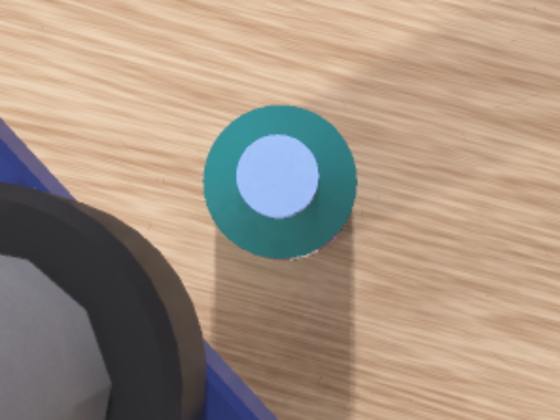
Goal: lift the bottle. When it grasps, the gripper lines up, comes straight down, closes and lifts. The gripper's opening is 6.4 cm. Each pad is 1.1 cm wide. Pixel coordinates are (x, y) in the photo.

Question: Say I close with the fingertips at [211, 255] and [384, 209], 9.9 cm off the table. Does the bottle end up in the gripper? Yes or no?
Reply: No
